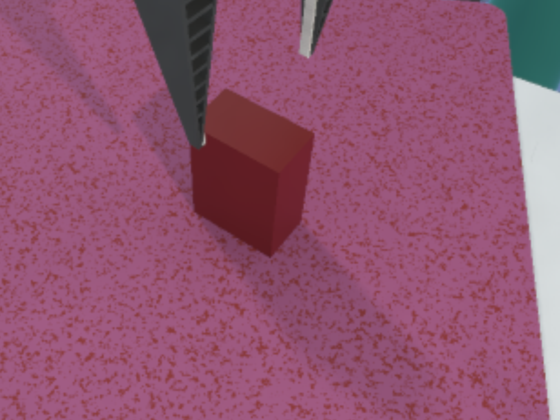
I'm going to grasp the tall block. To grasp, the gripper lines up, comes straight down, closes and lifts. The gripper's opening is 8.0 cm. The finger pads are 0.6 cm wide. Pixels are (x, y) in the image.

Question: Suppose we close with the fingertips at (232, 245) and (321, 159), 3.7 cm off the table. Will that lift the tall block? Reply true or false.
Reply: true
